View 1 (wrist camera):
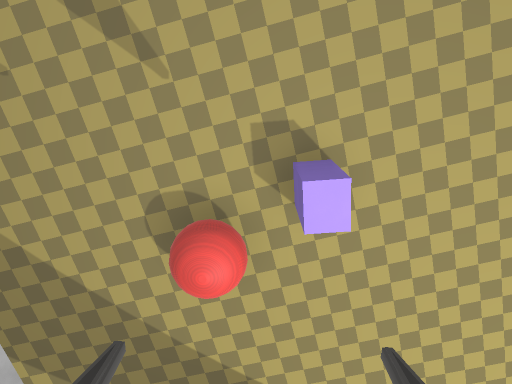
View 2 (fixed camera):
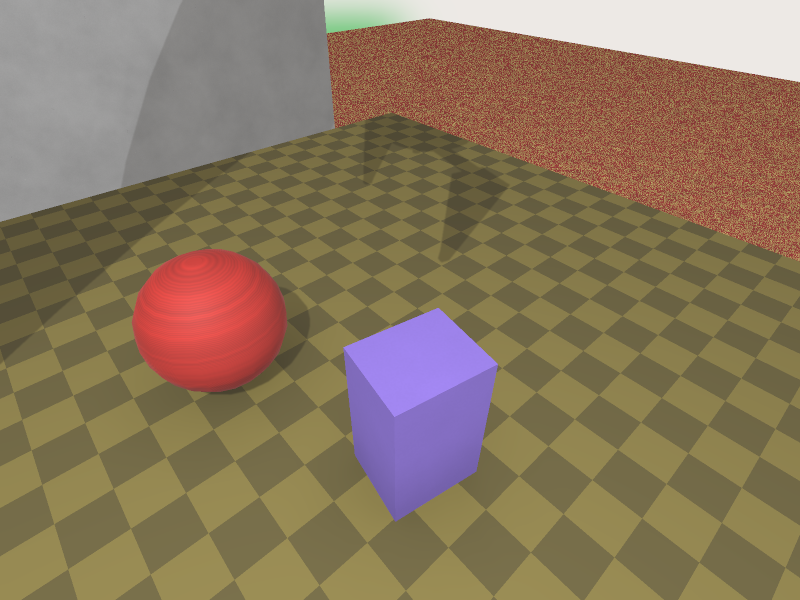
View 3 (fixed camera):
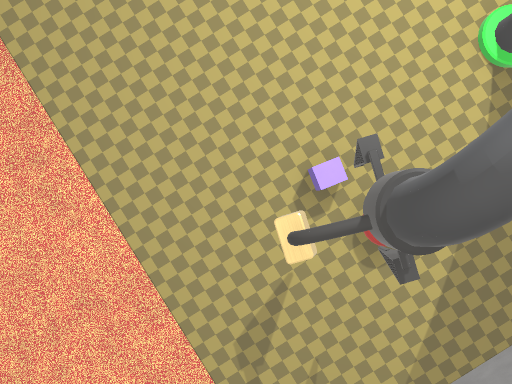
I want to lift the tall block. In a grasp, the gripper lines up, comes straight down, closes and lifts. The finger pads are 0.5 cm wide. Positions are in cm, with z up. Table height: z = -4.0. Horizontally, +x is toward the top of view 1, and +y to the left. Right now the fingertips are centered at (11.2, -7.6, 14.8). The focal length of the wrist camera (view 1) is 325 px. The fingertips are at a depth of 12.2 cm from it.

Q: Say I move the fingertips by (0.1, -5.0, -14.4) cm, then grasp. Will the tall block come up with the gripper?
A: Yes

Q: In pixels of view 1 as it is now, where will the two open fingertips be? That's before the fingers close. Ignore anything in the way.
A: (258, 210) and (378, 213)

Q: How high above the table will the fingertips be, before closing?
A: 4.3 cm
